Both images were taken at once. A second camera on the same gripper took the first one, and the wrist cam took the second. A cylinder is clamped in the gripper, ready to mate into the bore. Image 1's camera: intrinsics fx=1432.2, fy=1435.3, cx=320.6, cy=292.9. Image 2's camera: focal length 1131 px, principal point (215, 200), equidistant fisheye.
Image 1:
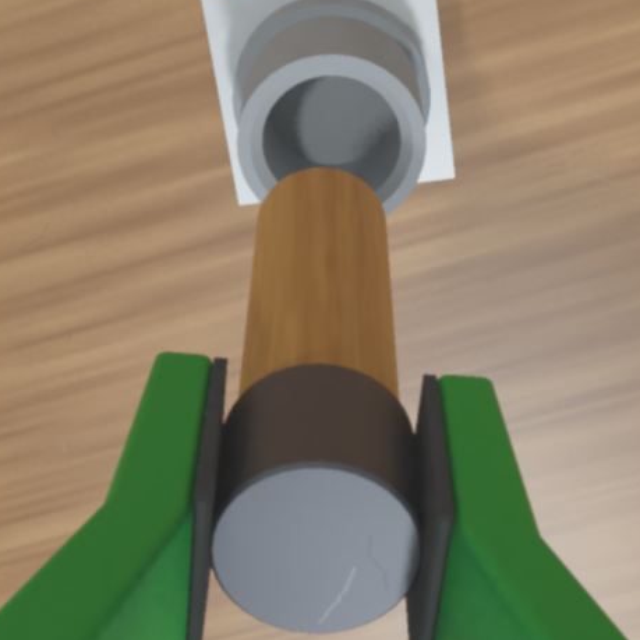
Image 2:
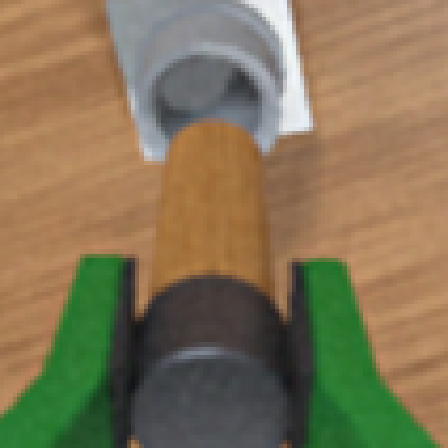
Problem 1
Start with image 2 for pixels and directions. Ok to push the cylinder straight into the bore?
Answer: Yes. It's lined up and straight, so push it straight in.
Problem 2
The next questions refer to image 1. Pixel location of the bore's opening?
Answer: (331, 146)
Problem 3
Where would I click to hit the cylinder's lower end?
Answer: (321, 221)
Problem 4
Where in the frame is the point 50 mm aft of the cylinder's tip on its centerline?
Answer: (318, 400)
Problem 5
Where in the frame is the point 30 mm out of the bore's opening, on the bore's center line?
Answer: (331, 222)
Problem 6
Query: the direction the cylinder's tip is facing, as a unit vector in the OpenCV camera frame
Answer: [0.01, -0.47, 0.88]
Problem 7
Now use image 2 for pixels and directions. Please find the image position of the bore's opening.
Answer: (208, 112)
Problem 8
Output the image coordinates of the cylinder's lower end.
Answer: (214, 162)
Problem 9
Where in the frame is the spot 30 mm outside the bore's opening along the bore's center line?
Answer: (206, 175)
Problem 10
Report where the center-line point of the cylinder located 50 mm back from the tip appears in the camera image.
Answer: (212, 302)
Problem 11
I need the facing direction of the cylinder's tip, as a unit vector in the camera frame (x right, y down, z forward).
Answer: [0.01, -0.46, 0.89]
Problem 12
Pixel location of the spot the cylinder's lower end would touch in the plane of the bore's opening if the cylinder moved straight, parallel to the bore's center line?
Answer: (215, 107)
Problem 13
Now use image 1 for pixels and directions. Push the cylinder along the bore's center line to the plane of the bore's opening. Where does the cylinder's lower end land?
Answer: (322, 153)
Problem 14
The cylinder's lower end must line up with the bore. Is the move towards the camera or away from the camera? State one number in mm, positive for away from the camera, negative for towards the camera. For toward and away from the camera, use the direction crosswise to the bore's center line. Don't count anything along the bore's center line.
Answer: -1.3
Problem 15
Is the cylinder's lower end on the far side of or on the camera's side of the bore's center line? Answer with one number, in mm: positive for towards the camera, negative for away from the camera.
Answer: -1.3
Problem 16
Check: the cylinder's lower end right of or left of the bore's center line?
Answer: left
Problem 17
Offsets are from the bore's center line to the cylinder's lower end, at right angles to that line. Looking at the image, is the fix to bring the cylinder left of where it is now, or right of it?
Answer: The fix is to bring it right.
